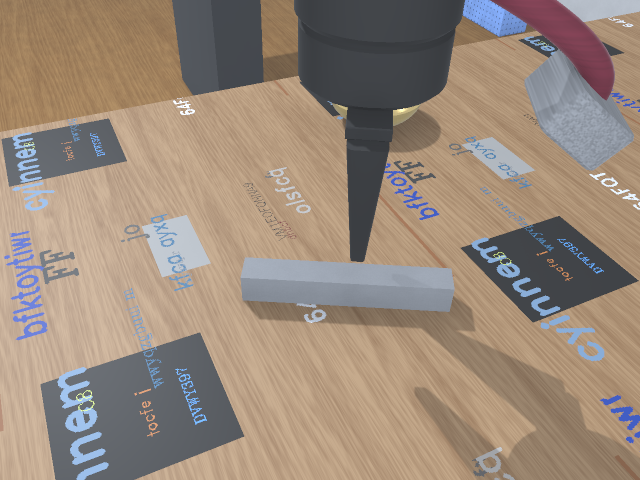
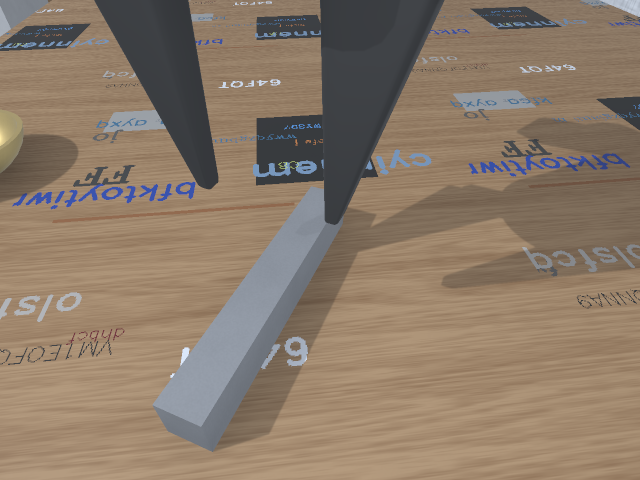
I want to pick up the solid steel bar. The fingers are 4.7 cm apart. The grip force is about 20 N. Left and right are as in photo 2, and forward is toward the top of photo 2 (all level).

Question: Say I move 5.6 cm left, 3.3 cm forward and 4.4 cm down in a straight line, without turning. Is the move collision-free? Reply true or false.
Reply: true
